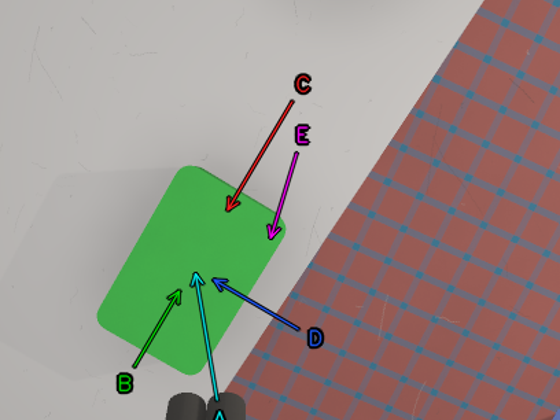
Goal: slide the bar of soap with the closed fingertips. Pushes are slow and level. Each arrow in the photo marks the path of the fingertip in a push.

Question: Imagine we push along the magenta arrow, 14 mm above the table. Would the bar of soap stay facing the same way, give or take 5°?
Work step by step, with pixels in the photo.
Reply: The push goes from [296, 153] to [270, 237].
In the photo, it goes mostly down.
The center of mass is at [193, 268].
The push's line passes right of the center of mass.
Pushing down, right of the center of mass, turns it clockwise.
Answer: No.
